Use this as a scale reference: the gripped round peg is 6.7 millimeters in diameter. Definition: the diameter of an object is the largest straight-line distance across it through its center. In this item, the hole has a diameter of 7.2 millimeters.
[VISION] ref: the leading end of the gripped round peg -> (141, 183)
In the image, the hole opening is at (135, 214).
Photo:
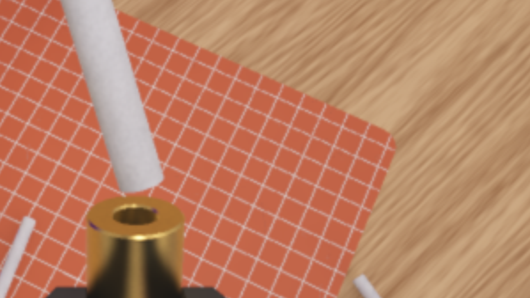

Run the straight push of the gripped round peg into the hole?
Not yet. Swing the gripped round peg's tail end 17° right and 5° towards the camera, pivoting on its leading end. Move the gripped round peg 0.9 mm left and 7.7 mm away from the camera. Then guide it straight in.
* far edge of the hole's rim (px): (135, 205)
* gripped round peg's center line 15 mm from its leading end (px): (112, 86)
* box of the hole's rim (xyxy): [113, 205, 157, 224]
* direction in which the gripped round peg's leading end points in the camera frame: [0.29, 0.92, 0.28]
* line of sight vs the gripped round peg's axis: 73°
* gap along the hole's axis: 8.7 mm
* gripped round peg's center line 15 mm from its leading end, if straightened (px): (143, 84)
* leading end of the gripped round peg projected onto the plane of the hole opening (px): (140, 236)
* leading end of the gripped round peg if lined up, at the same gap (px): (136, 164)
